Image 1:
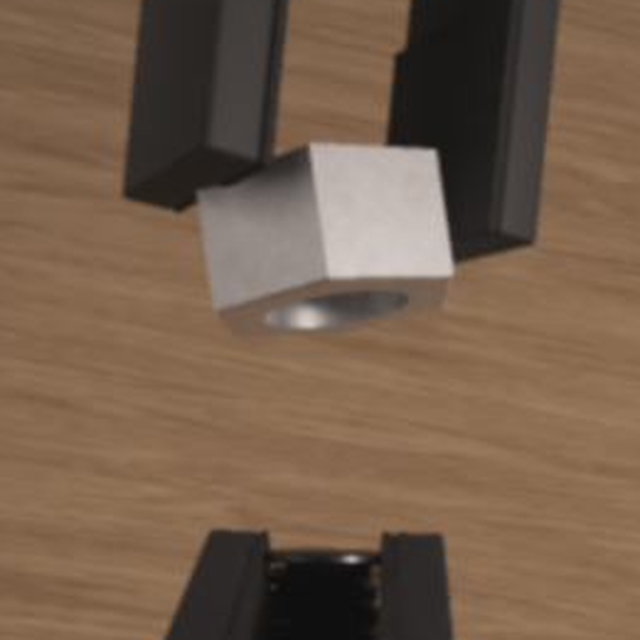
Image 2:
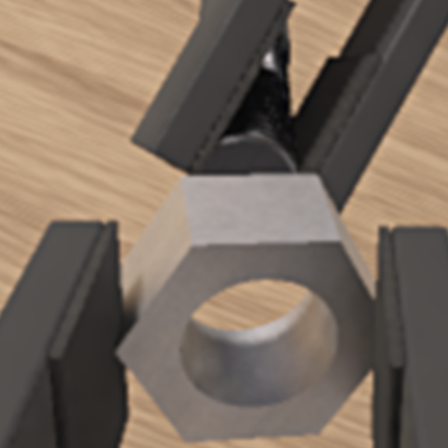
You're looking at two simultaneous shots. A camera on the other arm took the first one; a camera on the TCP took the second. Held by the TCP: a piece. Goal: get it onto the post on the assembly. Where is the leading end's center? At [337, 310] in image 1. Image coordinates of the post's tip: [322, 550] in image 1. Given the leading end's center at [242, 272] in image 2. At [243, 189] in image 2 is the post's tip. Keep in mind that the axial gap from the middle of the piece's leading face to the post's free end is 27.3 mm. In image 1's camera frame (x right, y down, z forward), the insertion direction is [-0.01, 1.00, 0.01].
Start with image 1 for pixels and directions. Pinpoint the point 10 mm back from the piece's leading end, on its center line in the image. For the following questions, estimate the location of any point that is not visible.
[324, 222]
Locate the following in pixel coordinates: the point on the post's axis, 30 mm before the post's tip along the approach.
[326, 289]
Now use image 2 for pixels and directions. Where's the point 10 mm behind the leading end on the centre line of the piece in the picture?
[254, 325]
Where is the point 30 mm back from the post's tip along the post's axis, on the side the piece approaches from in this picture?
[243, 303]
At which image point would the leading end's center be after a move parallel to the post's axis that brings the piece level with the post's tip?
[242, 172]
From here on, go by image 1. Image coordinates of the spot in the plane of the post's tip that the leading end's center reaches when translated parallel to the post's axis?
[334, 551]
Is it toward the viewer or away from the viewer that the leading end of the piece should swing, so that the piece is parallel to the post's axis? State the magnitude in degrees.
Away, 1°
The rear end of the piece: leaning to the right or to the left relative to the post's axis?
Left
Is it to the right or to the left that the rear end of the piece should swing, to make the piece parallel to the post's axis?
Right
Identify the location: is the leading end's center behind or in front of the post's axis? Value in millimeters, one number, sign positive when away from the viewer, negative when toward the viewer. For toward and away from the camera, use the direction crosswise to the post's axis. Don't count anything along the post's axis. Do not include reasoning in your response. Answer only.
-2
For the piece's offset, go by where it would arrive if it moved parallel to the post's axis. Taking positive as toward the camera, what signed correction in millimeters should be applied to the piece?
-2 mm
